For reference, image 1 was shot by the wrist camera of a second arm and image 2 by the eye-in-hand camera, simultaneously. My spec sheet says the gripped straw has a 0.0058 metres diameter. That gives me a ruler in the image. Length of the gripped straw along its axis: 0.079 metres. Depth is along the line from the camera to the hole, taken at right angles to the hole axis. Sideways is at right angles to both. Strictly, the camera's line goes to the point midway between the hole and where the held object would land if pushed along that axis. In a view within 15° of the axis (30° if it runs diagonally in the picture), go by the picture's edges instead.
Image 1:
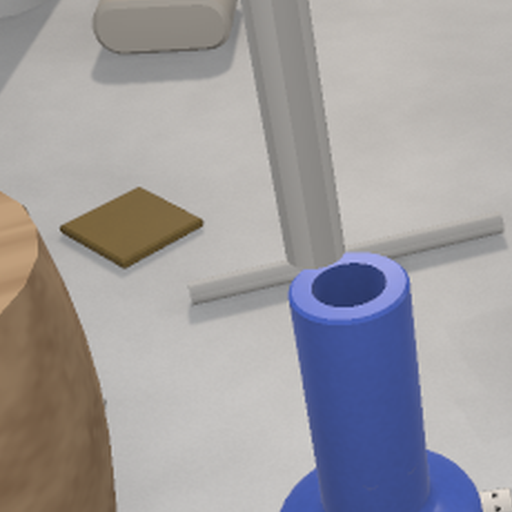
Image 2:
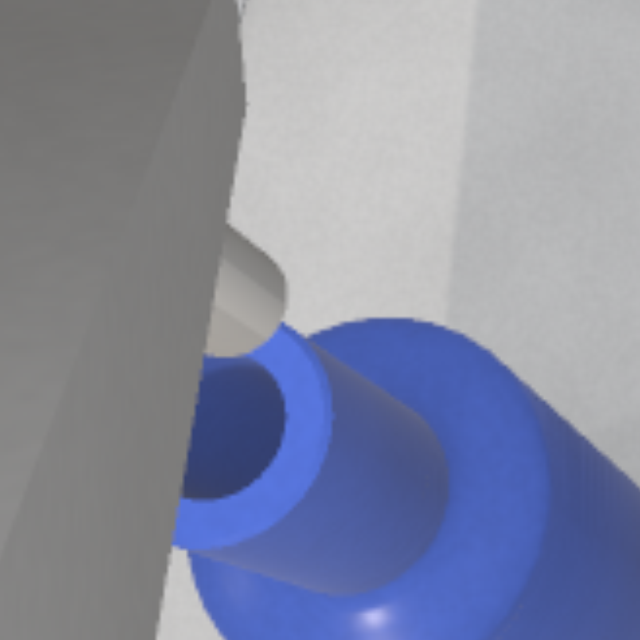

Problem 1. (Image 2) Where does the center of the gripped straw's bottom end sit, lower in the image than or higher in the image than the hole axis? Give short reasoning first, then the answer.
Tip at (232, 301), hole at (213, 425)
Gap along the axis ≈ 8.3 mm
Pushed straight in, it lands at (275, 330)
Its miss has a component of 113.7 px toward the top of the picture
Scale that way ≈ 19.37 px/mm
Offset = 113.7 / 19.37 = 5.9 mm
=> Higher
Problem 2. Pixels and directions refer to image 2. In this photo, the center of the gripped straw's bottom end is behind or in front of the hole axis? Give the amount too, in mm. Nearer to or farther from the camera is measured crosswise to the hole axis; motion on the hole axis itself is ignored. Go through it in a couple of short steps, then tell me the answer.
Image 2: tip at (232, 301), hole at (213, 425)
Image 1: tip at (315, 252), hole at (349, 284)
Let g be the gap along the axis, d the offset away from image 2's camera, and s the offset downward in image 2
s ≈ -5.9 mm
In image 2 it looks 2.3 mm out along the axis: 0.33 g + 0.94 d + 0.06 s = 2.3
In image 1 it looks 3.7 mm out along the axis: 0.81 g - 0.27 d + 0.52 s = 3.7
Solving: g = 8.3 mm, d = -0.1 mm
=> In front, 0.1 mm
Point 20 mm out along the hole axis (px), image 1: (327, 122)
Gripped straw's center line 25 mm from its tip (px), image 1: (278, 24)
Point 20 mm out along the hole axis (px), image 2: (85, 362)
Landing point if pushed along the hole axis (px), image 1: (325, 317)
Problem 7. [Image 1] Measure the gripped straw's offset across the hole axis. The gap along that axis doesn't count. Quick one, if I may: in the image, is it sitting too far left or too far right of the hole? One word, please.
left
